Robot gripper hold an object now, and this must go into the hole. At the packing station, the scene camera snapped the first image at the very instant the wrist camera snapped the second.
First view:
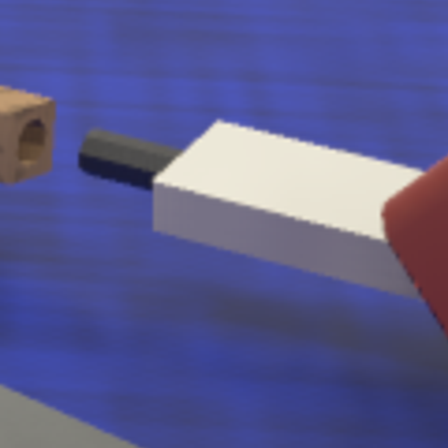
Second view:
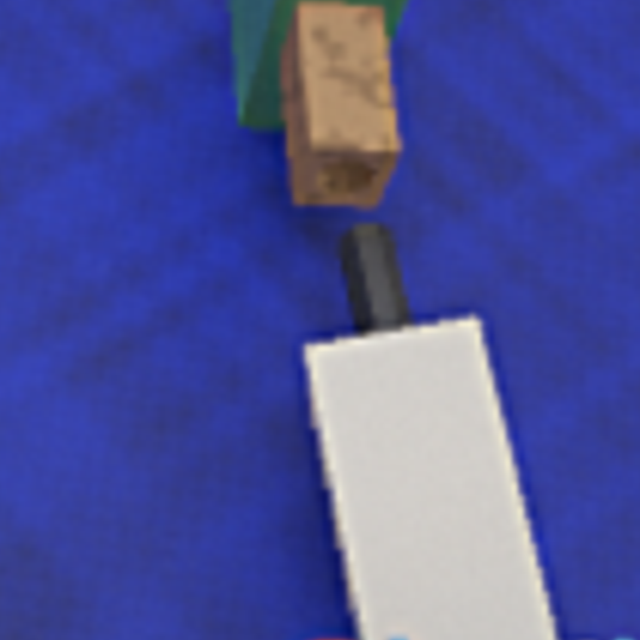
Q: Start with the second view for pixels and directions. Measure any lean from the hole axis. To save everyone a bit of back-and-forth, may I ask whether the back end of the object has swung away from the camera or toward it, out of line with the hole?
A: Away

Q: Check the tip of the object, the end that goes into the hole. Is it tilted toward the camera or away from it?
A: Toward the camera

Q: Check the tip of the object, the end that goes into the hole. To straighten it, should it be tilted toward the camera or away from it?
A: Away from it

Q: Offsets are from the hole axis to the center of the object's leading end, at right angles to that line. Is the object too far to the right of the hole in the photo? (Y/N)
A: Y

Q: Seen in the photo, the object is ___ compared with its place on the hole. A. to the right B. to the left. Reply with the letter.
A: A

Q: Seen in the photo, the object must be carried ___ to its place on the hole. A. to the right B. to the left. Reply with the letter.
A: B

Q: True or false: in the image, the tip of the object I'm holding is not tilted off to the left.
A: False
